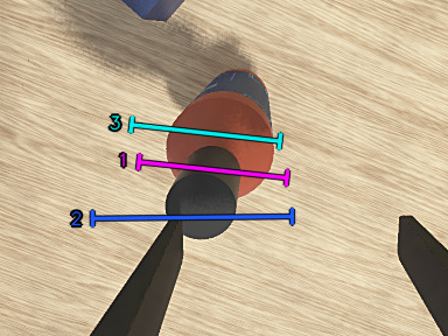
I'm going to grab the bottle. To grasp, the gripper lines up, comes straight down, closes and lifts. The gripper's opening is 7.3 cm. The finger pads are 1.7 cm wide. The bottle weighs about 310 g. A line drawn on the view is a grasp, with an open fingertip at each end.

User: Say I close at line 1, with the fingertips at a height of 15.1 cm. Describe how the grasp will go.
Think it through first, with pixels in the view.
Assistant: Open fingertips: (139, 161) and (286, 177)
Way in: clear.
The fingers overlap it by 2.9 cm from their tips.
Width at the pads: 2.7 cm
Once gripped, the pads press on it head-on.
Weight: about 310 g
Center of mass: (229, 122), 0.1 cm horizontally from the middle of where it's gripped
The pads can hold that.
Answer: It's held firmly, and lifts cleanly.
